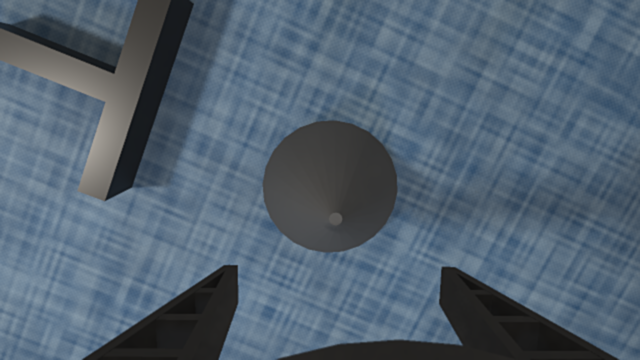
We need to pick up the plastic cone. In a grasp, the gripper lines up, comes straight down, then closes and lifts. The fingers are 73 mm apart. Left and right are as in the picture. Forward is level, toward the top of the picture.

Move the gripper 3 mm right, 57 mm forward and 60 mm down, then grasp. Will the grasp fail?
Yes.

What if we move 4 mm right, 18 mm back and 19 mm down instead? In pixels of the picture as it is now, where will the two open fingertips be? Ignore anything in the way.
[257, 305] and [434, 306]

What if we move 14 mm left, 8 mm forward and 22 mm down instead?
[210, 244] and [390, 245]

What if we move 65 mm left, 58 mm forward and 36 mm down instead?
[91, 116] and [268, 118]

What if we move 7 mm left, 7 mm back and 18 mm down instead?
[228, 280] and [409, 282]
